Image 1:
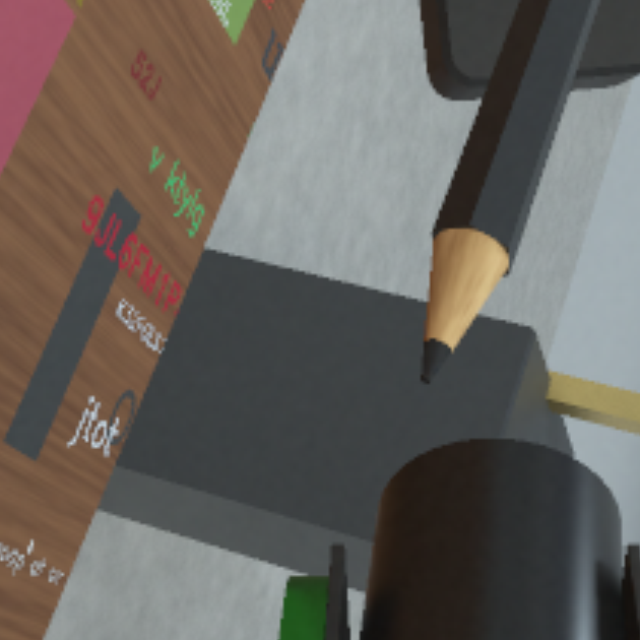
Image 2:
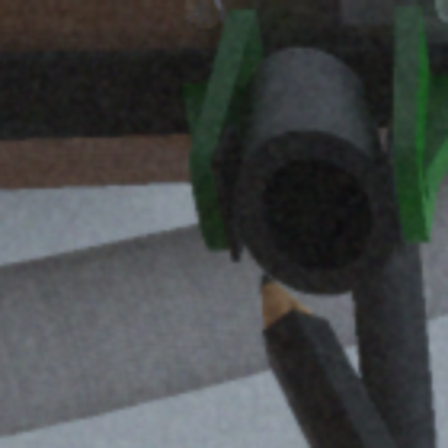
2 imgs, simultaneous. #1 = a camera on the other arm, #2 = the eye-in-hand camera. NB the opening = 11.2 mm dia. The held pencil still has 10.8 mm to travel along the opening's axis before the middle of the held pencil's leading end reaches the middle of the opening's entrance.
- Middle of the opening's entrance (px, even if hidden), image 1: (498, 524)
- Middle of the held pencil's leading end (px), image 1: (425, 380)
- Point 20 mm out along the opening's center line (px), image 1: (508, 331)
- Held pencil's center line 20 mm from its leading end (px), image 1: (496, 181)
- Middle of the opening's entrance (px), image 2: (317, 215)
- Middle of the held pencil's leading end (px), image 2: (264, 277)
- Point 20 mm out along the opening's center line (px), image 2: (321, 270)
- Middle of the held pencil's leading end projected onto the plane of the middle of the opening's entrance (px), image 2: (265, 247)
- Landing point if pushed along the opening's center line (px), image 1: (412, 491)

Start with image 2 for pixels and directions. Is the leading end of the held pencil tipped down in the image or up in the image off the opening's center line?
Up

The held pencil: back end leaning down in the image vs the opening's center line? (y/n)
Yes

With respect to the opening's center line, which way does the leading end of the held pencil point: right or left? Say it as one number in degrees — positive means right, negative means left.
-12

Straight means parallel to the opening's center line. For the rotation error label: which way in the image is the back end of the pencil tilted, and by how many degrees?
Right, 12°

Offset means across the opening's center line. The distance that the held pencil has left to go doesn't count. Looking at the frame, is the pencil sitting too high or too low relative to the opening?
Too low

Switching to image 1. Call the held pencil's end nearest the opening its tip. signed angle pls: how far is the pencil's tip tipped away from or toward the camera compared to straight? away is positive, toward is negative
+15°
